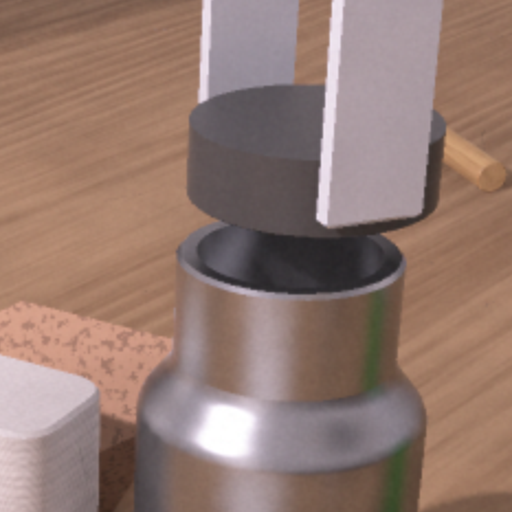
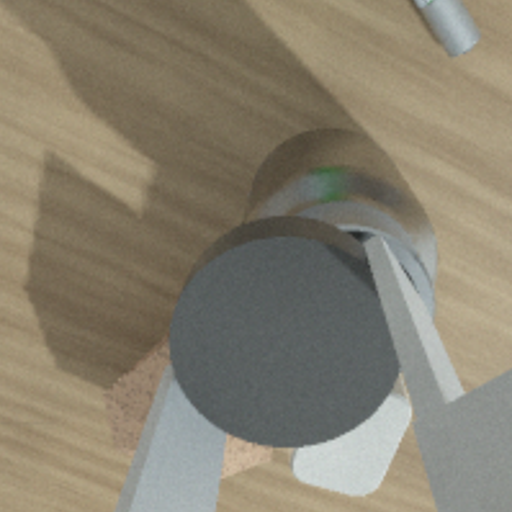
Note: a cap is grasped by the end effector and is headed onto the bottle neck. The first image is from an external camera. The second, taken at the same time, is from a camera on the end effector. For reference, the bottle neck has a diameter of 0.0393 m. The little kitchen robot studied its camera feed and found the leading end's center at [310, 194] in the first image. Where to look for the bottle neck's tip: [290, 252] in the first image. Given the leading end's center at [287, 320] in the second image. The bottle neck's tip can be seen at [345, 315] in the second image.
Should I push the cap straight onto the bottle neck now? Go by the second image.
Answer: Not yet. Move the cap 12.2 mm right and 2.8 mm farther from the camera. Then push it straight on.
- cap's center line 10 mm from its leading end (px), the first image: [314, 140]
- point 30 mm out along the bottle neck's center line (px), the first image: [301, 85]
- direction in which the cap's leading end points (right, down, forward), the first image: [0.04, 0.90, 0.43]
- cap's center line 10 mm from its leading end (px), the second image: [286, 341]
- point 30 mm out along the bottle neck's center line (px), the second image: [356, 383]
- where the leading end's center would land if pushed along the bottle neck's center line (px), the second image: [287, 307]
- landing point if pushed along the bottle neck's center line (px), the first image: [308, 228]
